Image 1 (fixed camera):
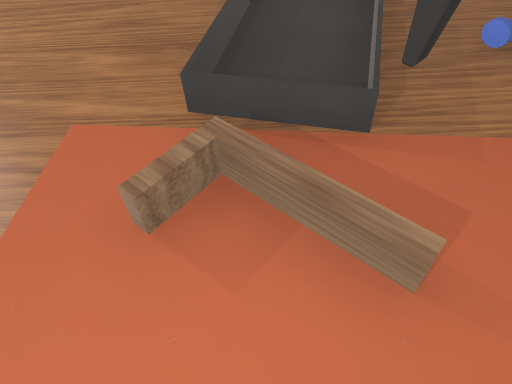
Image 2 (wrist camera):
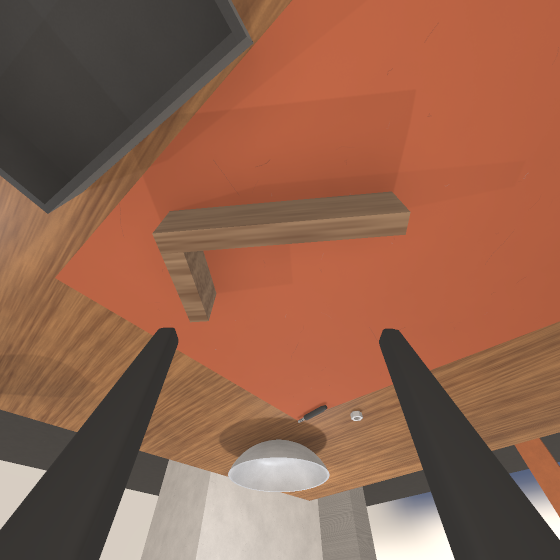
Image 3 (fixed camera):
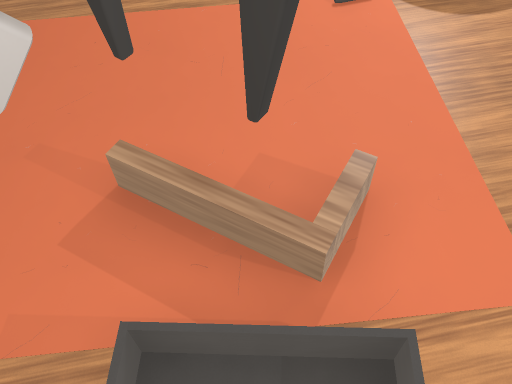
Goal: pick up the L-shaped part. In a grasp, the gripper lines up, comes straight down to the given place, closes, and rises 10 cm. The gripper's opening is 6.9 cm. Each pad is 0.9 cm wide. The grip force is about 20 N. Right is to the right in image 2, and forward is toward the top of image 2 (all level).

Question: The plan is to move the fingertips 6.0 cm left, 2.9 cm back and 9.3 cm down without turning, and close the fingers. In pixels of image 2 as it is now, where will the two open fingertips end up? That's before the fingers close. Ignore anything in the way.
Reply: (139, 255) and (241, 256)

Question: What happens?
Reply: It's held firmly, and lifts cleanly.
